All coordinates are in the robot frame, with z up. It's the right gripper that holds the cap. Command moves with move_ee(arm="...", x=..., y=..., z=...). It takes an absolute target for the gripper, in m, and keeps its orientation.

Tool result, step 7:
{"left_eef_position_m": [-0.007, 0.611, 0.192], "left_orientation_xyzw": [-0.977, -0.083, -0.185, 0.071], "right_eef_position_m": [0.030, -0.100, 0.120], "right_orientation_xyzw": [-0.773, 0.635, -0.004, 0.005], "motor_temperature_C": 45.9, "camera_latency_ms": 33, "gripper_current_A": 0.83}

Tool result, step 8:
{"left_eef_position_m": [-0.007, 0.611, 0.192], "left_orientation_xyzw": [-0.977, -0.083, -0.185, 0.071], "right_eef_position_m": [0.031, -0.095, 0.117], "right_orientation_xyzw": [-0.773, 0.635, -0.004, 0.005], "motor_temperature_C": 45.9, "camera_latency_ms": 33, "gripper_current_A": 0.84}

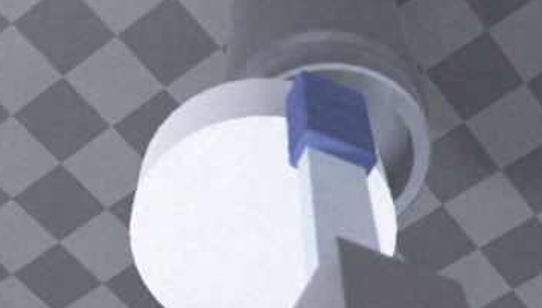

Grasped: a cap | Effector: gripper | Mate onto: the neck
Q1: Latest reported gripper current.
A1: 0.84 A
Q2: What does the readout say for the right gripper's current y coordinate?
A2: -0.095 m
